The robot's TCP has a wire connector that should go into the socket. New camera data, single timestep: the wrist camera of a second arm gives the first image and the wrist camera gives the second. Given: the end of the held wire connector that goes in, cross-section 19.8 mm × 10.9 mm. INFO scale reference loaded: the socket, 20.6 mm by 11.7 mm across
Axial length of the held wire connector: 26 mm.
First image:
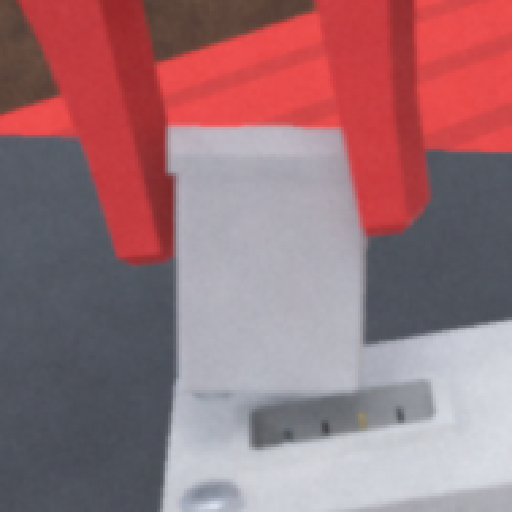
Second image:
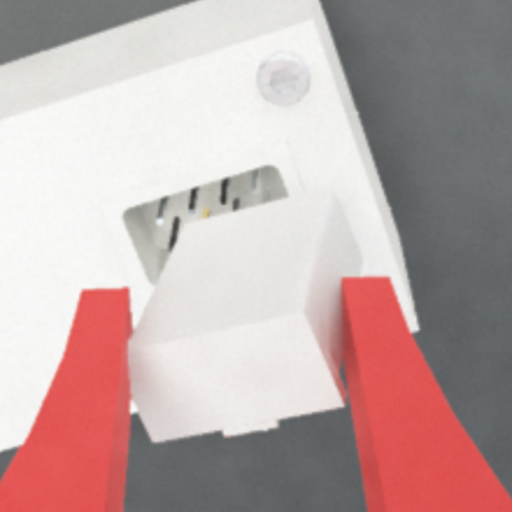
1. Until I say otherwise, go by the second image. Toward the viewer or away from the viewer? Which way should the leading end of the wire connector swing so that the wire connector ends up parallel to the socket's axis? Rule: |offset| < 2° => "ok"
away

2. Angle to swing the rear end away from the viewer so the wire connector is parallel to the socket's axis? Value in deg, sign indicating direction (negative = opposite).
-5.2
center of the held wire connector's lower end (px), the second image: (272, 243)
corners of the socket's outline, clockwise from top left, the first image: (250, 408), (429, 377), (437, 418), (249, 451)
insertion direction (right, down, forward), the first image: [0.16, 0.87, 0.47]
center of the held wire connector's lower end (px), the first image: (268, 375)

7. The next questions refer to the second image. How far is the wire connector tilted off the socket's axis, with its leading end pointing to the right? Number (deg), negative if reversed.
+10.3
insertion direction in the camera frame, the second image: [0.01, -0.34, 0.94]
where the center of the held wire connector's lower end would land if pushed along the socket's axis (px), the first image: (277, 417)
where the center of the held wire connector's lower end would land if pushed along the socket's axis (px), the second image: (272, 224)
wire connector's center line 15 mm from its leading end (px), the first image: (270, 243)

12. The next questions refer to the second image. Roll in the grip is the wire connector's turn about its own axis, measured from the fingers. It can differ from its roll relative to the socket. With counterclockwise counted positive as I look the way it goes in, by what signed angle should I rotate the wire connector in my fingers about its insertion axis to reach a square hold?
-20.4°

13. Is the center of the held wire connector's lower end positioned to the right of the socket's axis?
yes

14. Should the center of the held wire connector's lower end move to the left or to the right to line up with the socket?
left

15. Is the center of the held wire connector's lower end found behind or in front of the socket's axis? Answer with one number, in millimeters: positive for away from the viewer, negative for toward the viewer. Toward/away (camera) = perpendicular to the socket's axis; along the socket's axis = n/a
-0.8

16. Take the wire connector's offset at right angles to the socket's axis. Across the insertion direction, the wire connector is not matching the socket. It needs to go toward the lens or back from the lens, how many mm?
Back from the lens, 0.8 mm.
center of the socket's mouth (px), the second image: (212, 227)
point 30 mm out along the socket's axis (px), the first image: (291, 149)

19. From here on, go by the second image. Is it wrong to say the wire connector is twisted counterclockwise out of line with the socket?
No

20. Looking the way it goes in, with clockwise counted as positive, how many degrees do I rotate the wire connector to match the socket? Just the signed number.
+2.5
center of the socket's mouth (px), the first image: (341, 413)
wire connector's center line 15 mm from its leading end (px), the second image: (247, 316)
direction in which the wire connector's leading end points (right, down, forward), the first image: [-0.04, 0.89, 0.45]

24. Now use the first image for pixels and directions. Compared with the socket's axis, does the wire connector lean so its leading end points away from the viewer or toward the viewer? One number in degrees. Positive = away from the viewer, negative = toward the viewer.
-0.3
